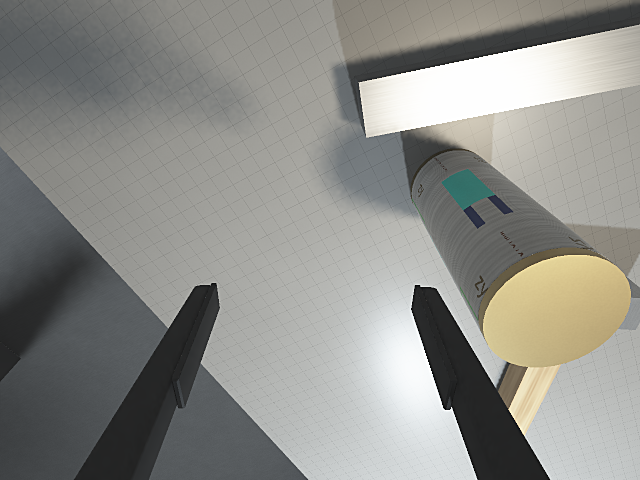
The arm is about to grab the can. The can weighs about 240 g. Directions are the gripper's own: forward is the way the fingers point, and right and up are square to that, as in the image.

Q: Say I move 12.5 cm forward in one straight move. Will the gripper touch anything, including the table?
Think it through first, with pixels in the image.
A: Path of the gripper's tip: [315, 296] to [317, 164]
Height above the table: 15.5 cm to 3.0 cm
Nothing is in the way.
Answer: No.
